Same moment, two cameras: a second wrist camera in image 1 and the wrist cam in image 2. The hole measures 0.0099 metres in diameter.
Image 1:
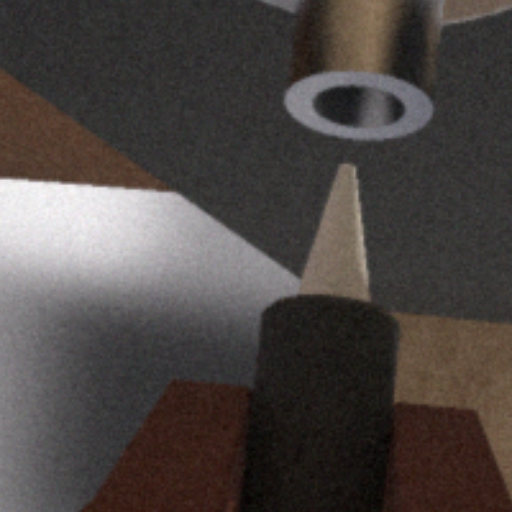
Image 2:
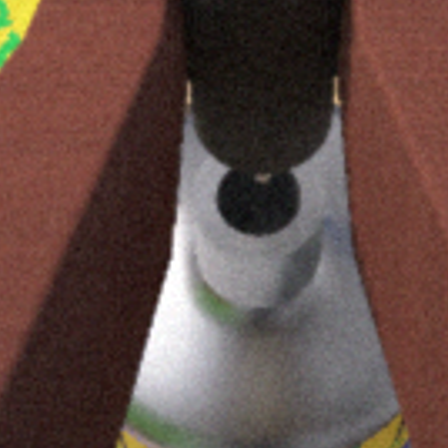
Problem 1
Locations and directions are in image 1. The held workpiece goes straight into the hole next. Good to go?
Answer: Yes. It's lined up and straight, so slide it straight in.
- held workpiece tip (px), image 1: [347, 167]
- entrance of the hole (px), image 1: [358, 107]
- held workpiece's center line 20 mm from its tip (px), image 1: [327, 352]
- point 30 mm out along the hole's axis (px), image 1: [329, 383]
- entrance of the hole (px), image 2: [258, 196]
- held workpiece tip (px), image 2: [263, 175]
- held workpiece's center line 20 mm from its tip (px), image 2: [262, 96]
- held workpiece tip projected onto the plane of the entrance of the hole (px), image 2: [263, 198]
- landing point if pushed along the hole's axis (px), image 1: [353, 106]
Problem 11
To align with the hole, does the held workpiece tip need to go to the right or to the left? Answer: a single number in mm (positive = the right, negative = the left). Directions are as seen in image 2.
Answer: -0.5
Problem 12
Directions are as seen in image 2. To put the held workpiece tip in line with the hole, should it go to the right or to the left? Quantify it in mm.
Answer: 0.5 mm left
